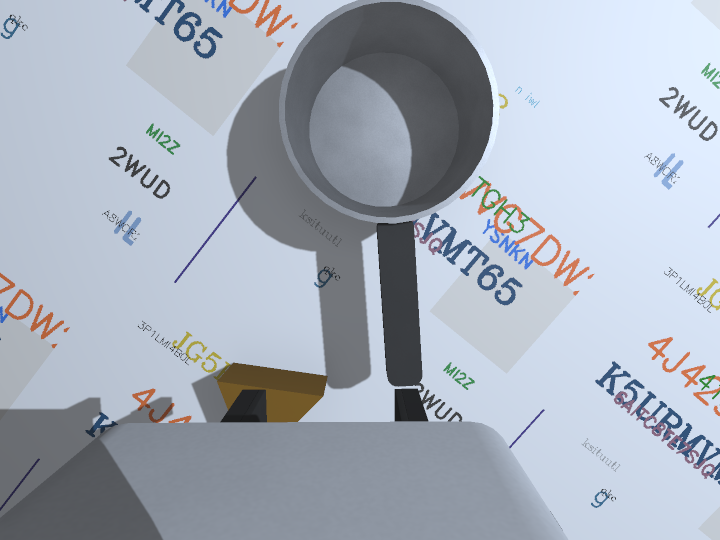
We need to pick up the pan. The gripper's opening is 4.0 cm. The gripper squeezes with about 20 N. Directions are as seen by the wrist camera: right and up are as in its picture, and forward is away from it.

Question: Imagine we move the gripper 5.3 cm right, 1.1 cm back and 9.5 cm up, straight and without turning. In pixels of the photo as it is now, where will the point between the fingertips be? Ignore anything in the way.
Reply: (511, 90)

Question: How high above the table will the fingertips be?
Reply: 18.8 cm

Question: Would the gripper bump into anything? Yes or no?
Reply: No

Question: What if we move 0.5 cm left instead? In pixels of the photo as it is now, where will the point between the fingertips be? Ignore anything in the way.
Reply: (314, 406)

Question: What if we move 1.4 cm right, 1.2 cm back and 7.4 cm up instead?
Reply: (375, 160)

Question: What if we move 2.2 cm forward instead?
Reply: (334, 388)

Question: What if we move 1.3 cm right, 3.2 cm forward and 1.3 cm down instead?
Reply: (369, 415)

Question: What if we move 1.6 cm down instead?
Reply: (330, 458)

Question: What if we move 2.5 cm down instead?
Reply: (330, 486)

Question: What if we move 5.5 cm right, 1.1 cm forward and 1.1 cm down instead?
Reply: (495, 428)

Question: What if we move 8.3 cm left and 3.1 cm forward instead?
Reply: (119, 381)
